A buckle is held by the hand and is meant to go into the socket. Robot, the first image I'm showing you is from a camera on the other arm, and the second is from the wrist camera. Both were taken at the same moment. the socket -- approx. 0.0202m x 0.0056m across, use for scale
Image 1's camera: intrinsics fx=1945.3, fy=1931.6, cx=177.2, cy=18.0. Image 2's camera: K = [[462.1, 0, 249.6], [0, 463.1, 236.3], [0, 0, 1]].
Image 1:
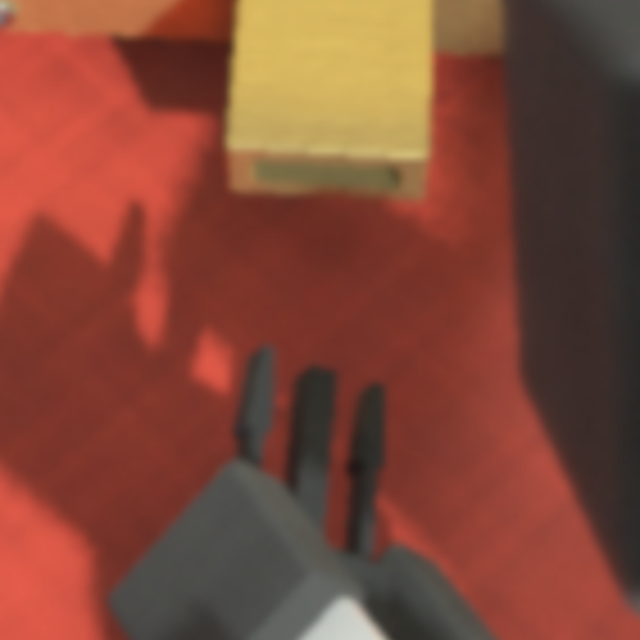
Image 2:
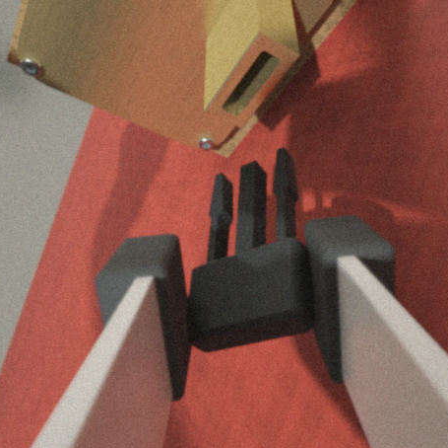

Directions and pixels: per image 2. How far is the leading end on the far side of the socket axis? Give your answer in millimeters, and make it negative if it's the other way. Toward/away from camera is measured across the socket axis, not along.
-0.1
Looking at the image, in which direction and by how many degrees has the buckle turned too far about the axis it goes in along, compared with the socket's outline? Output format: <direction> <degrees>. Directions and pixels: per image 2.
clockwise 25
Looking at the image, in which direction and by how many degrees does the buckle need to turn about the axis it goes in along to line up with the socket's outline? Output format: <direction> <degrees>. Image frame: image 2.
counterclockwise 25
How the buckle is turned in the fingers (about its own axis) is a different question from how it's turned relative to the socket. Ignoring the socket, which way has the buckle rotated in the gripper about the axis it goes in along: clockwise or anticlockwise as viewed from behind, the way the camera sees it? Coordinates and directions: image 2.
anticlockwise
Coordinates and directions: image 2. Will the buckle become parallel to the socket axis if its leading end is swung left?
Yes
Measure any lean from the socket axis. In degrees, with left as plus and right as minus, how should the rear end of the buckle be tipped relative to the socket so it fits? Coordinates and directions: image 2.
-4°
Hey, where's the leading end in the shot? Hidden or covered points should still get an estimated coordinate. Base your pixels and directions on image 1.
(316, 372)
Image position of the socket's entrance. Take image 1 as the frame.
(326, 174)
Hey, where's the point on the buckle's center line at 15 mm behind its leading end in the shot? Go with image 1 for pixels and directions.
(305, 481)
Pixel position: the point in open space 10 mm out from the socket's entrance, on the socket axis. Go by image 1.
(323, 239)
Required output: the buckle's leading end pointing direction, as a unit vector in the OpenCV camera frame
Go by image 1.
[0.13, -0.78, 0.61]
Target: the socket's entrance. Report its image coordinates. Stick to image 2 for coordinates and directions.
(249, 85)
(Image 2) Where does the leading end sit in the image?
(253, 168)
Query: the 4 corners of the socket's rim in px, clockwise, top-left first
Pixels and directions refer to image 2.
(262, 49), (281, 60), (238, 117), (220, 108)
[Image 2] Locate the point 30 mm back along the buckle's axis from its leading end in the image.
(248, 290)
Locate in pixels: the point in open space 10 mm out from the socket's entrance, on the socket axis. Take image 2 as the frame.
(250, 111)
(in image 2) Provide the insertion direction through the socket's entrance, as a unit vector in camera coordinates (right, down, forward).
[-0.03, -0.81, 0.58]
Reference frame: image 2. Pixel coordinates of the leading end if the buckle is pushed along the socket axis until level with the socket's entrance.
(249, 85)
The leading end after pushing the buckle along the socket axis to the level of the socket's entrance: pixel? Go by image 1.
(326, 174)
